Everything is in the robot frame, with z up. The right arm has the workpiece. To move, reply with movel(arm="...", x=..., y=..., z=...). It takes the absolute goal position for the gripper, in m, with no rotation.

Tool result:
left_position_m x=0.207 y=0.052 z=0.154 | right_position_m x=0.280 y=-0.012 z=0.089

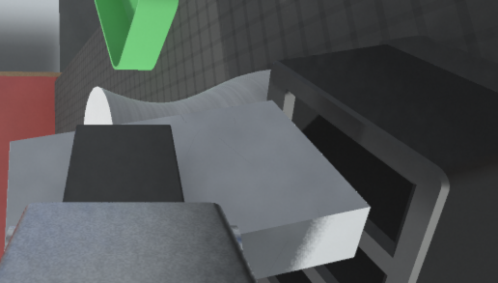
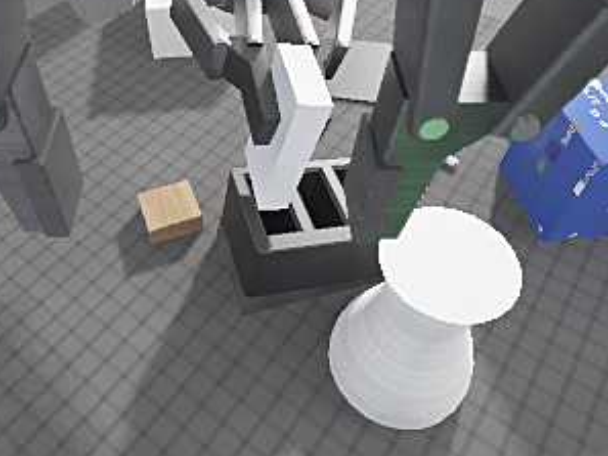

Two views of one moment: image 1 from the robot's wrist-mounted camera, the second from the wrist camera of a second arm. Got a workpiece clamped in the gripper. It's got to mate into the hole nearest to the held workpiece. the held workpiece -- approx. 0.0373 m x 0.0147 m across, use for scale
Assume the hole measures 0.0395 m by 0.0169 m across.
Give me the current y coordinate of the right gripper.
-0.012 m
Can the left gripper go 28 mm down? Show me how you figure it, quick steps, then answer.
Now at x=0.207 y=0.052 z=0.154
Move by x=0.000 y=0.000 z=-0.028
x: 0.207 + 0.000 = 0.207
y: 0.052 + 0.000 = 0.052
z: 0.154 - 0.028 = 0.126
=> movel(arm="left", x=0.207, y=0.052, z=0.126)
